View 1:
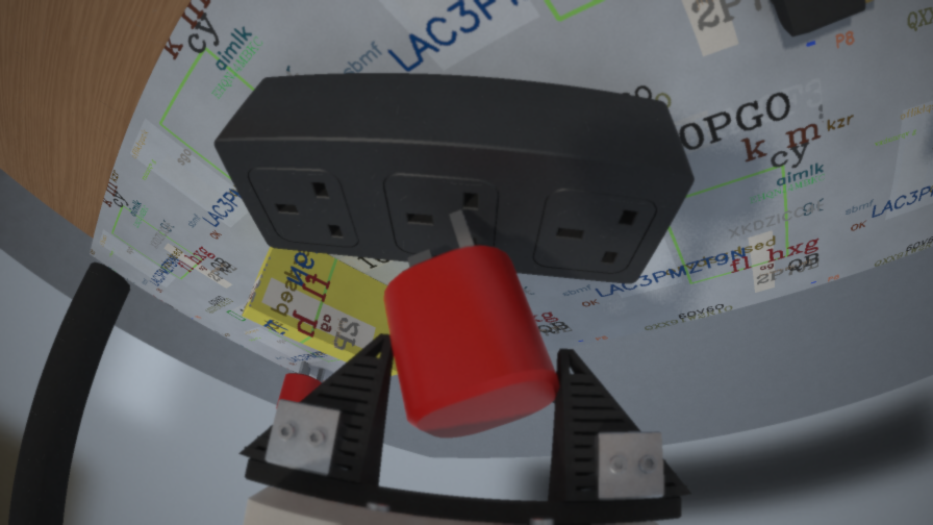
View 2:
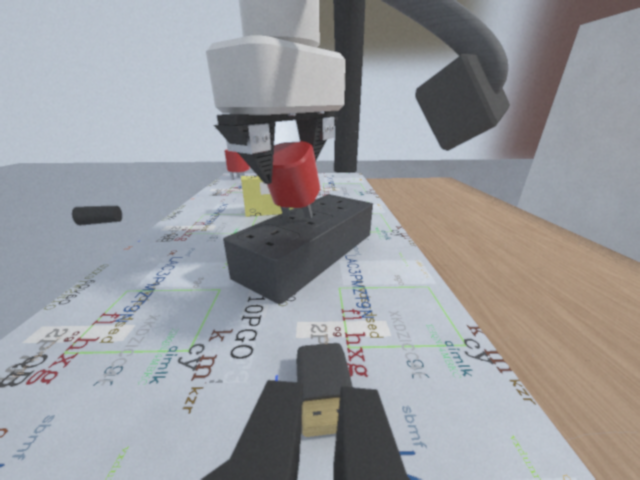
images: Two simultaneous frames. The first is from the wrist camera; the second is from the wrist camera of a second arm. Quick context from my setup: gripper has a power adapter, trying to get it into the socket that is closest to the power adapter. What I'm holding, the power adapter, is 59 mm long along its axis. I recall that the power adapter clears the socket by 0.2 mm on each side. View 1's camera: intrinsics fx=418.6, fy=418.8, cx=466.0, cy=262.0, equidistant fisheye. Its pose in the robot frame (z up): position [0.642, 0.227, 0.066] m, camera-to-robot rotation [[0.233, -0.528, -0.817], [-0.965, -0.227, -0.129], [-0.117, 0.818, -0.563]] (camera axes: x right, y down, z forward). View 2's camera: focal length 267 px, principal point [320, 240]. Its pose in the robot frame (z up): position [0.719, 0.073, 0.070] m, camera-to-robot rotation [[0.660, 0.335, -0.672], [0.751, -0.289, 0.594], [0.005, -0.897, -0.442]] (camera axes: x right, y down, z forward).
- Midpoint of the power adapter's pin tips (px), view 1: [440, 247]
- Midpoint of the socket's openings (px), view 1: [441, 221]
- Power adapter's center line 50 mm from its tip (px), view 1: [481, 385]
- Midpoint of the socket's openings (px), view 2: [306, 217]
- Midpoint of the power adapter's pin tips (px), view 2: [301, 209]
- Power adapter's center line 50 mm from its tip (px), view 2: [287, 162]
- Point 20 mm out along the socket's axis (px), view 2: [306, 196]
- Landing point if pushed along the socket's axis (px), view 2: [301, 215]
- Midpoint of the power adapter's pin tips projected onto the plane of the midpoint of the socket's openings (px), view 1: [443, 232]
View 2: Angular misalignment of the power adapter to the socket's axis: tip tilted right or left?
Right
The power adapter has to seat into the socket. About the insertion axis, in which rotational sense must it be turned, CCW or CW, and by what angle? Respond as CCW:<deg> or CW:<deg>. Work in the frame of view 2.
CW:16
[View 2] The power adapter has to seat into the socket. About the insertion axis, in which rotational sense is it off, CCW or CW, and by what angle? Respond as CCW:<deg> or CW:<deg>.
CCW:16
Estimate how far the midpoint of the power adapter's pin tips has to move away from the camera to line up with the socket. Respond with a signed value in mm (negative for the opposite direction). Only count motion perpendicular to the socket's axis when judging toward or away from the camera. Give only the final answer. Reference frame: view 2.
-3.6
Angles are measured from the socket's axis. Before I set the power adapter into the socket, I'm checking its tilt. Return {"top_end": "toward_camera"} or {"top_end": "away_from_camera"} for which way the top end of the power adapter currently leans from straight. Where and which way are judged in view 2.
{"top_end": "toward_camera"}
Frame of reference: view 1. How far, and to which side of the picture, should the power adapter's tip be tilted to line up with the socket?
21° to the right
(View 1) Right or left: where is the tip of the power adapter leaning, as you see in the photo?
left
